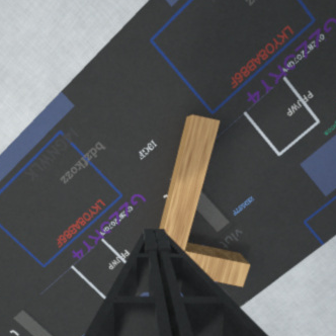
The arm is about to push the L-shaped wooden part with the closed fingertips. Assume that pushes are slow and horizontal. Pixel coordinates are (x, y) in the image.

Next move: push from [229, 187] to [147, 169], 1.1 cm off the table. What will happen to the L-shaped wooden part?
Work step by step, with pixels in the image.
In the image, it goes mostly left.
The center of mass is at [191, 217].
The push's line passes above the center of mass.
Pushing left, above the center of mass, turns it counterclockwise.
Answer: It slides, and turns counterclockwise by about 40° (seen from above).
